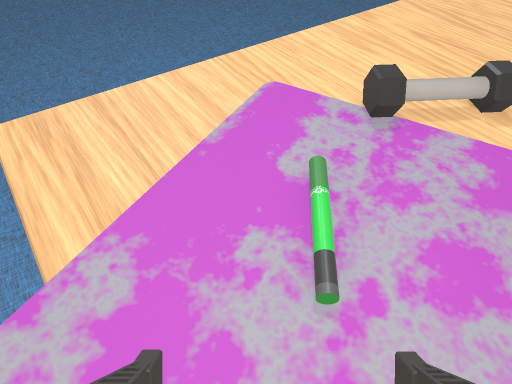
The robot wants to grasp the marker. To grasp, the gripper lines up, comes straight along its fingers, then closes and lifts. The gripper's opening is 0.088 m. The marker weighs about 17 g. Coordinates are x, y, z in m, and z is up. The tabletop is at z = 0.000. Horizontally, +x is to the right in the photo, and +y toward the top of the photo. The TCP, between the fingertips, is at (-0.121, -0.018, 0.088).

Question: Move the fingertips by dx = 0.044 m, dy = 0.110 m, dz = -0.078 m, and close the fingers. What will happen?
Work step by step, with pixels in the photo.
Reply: Open fingertips: (266, 247) and (383, 248)
Their height above the table: 0.010 m
Way in: clear.
The fingers overlap it by 0.014 m from their tips.
Width at the pads: 0.015 m
Once gripped, the pads press on it about 5° from head-on.
Weight: about 17 g
Center of mass: (321, 218)
The pads can hold that.
Answer: It's held firmly, and lifts cleanly.
